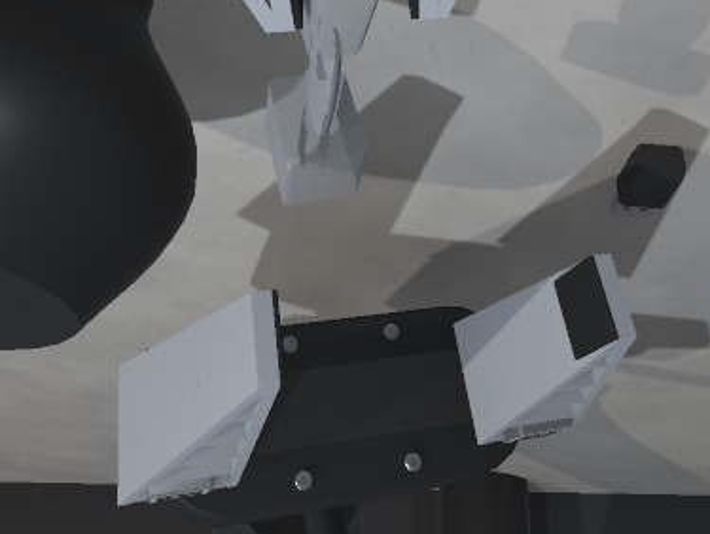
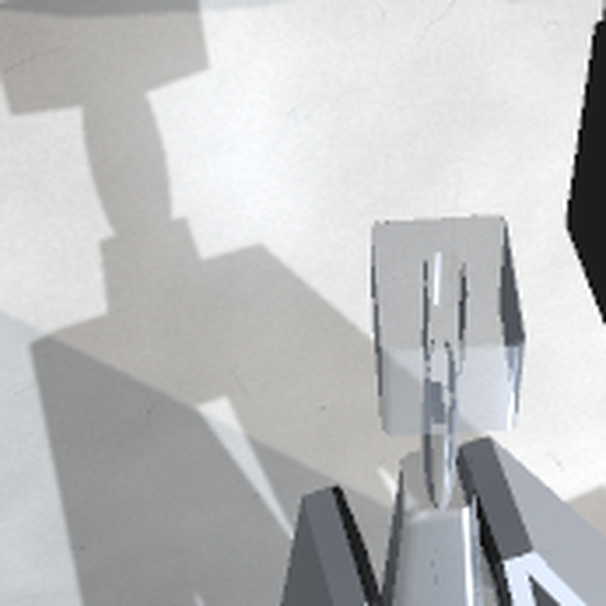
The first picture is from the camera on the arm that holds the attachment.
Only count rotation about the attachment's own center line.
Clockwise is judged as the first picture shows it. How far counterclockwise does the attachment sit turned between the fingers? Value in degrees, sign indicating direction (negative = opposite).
11
